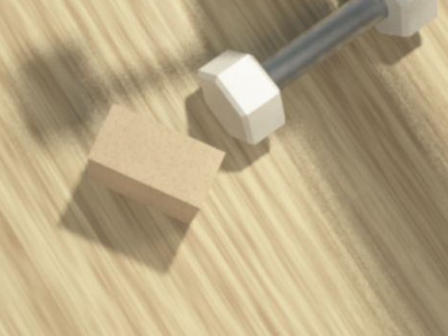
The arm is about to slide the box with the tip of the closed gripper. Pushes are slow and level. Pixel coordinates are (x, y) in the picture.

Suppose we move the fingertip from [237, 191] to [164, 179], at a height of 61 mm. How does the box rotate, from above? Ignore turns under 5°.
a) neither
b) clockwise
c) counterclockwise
b

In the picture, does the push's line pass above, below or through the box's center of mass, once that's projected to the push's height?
Below it

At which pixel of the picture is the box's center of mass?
[153, 166]

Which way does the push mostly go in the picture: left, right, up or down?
left
